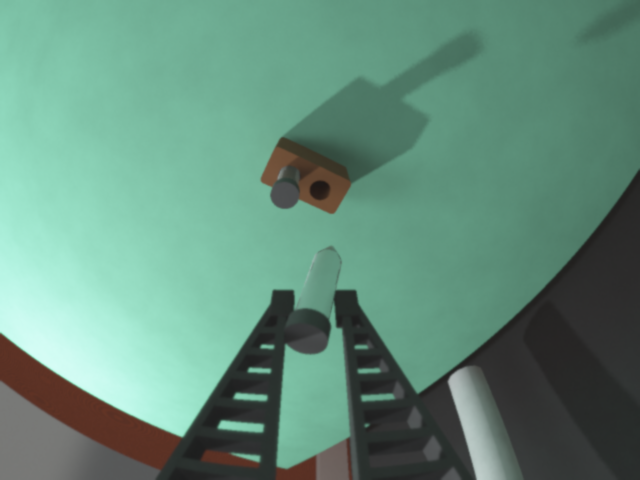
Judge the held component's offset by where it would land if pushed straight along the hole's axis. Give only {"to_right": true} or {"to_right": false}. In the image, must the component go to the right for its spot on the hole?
{"to_right": false}
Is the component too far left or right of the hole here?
right
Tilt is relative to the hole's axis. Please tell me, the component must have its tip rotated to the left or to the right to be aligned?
To the left.
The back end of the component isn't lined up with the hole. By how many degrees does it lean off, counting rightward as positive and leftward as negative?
-11°
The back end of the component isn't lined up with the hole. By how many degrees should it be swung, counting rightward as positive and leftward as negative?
+11°
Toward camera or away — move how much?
9 mm toward the camera.
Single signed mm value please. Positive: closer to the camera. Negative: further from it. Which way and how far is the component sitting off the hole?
-9
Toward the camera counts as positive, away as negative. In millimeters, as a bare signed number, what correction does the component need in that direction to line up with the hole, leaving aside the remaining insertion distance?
9
